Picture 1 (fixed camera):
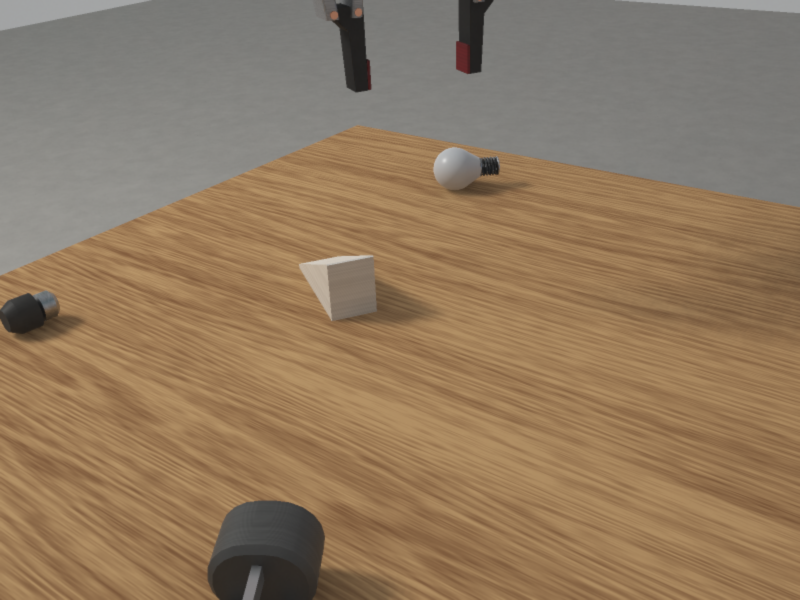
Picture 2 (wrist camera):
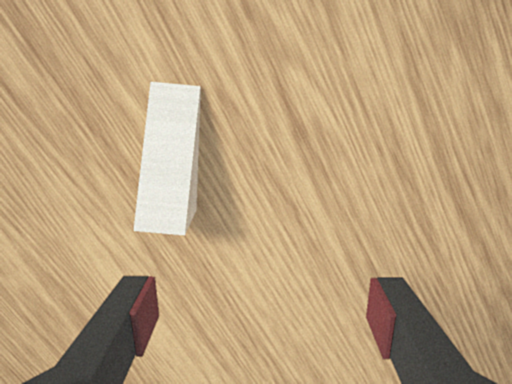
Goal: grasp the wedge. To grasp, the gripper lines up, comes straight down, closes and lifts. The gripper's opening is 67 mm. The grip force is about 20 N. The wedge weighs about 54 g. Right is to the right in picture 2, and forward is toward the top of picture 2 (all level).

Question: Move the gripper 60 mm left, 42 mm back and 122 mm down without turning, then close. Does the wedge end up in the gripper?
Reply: No.
